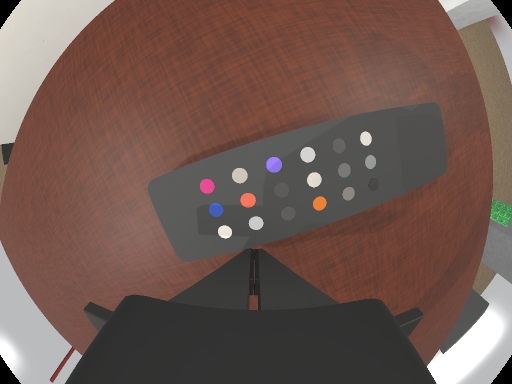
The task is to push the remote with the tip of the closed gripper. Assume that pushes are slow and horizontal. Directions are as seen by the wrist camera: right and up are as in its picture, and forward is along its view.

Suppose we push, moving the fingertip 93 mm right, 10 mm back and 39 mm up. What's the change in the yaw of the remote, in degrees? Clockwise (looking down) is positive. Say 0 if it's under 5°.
0
